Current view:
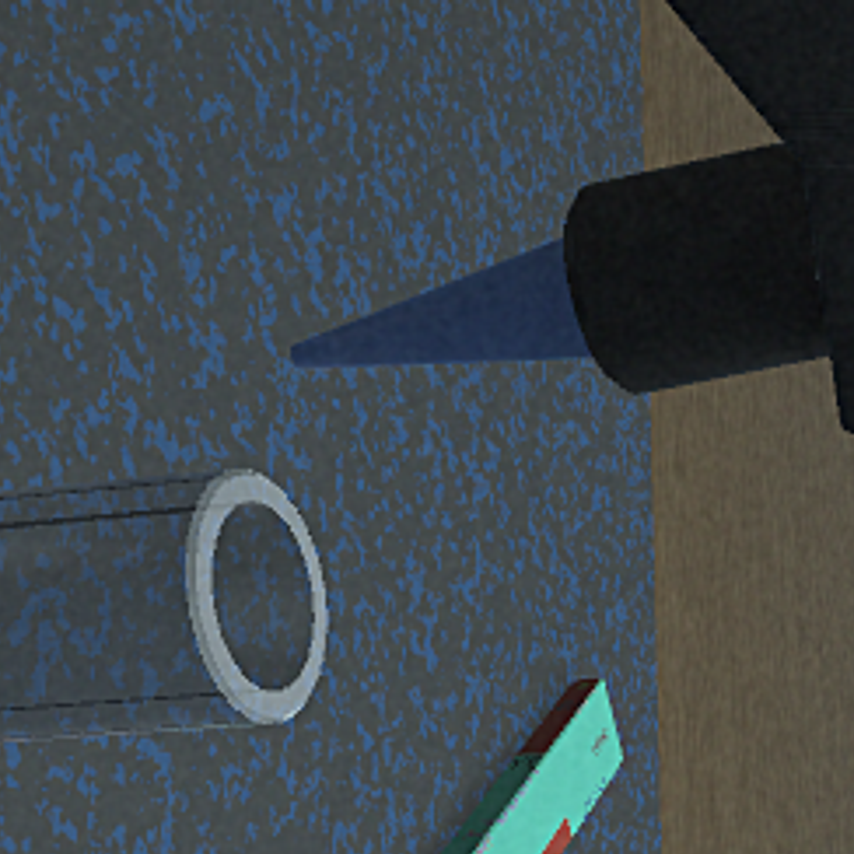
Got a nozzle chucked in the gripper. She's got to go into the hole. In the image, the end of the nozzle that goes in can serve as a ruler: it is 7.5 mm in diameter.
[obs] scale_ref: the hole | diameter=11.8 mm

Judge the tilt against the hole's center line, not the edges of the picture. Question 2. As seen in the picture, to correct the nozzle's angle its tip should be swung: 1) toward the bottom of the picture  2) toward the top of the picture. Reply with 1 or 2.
2
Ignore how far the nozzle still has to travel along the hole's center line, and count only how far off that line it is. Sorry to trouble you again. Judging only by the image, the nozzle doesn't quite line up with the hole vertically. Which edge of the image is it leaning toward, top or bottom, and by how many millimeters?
Top, 14.1 mm
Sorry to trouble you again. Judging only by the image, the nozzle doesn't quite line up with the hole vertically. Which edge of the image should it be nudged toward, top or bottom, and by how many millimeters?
Bottom, 14.1 mm
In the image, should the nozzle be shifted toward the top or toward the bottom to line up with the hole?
Toward the bottom
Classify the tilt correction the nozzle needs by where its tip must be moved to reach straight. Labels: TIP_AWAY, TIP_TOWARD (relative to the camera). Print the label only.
TIP_AWAY
